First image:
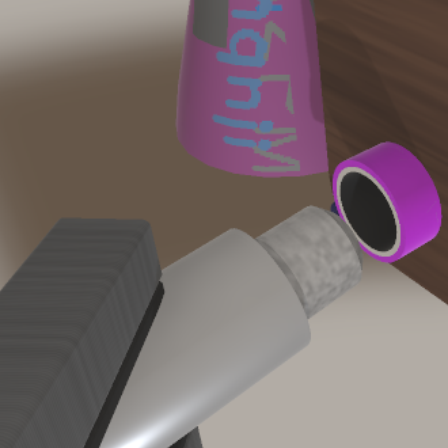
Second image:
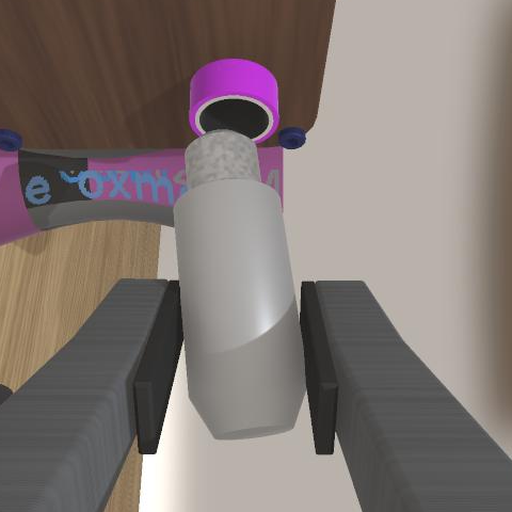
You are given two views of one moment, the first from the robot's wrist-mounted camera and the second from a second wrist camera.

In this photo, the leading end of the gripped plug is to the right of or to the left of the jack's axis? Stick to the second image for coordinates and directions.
left

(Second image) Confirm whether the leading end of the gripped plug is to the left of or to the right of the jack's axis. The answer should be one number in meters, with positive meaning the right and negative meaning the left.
-0.0029

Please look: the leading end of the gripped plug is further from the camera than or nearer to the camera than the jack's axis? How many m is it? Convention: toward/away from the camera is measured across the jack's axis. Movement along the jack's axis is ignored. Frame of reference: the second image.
nearer, 0.0053 m

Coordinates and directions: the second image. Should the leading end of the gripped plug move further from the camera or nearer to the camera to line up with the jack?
further

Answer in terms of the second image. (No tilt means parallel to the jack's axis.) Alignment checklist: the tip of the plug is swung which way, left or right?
left

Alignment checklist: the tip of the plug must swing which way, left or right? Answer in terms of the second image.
right
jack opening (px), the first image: (367, 212)
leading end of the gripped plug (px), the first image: (342, 239)
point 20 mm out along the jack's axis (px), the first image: (267, 266)
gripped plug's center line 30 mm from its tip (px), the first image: (169, 353)
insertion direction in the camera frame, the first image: [0.73, -0.40, 0.55]
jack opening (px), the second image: (234, 121)
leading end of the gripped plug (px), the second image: (219, 144)
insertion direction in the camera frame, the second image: [-0.02, -0.93, 0.36]
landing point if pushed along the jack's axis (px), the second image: (220, 104)
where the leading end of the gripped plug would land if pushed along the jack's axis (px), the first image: (388, 213)
